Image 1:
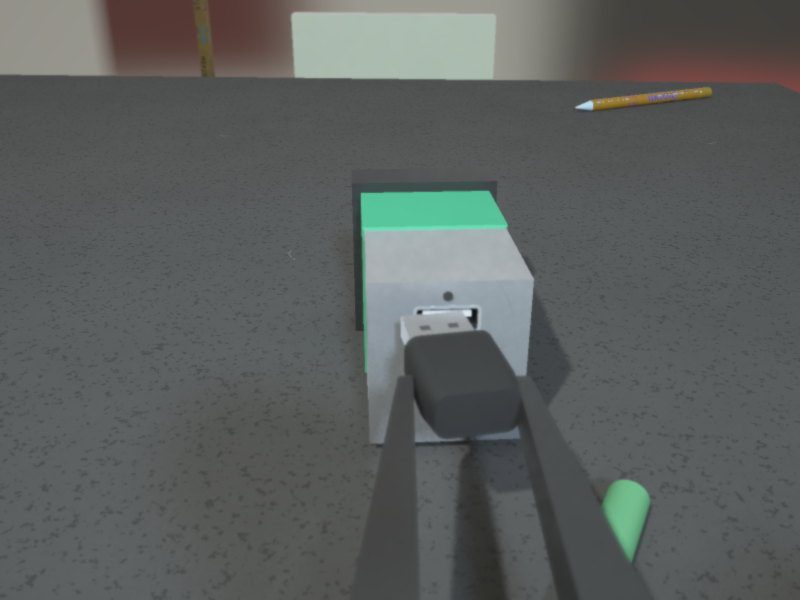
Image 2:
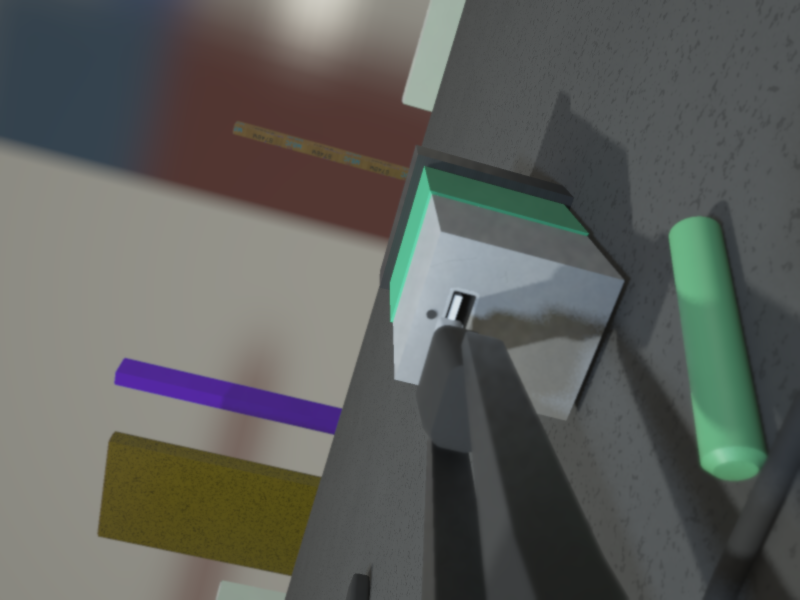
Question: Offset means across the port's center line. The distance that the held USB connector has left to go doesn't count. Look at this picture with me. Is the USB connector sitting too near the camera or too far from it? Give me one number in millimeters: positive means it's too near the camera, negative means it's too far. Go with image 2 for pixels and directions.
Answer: -2 mm

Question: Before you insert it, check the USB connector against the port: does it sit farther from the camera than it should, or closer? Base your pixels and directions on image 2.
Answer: Farther

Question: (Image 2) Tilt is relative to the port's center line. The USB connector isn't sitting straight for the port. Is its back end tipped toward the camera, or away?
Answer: Toward

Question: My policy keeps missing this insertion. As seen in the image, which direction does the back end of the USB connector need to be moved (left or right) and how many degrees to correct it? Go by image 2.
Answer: Left, 4.0 degrees

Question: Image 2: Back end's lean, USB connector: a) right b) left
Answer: a

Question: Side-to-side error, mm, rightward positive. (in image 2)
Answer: -4 mm
